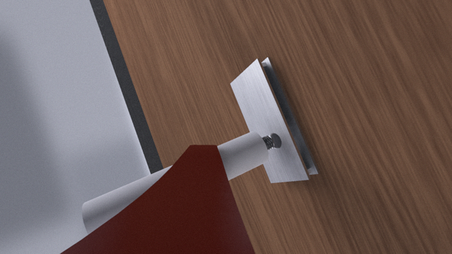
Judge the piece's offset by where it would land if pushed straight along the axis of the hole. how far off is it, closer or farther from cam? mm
closer, 1.7 mm

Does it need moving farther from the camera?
Yes.

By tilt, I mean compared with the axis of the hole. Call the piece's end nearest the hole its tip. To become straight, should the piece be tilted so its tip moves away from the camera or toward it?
It should be tilted so its tip moves away from the camera.
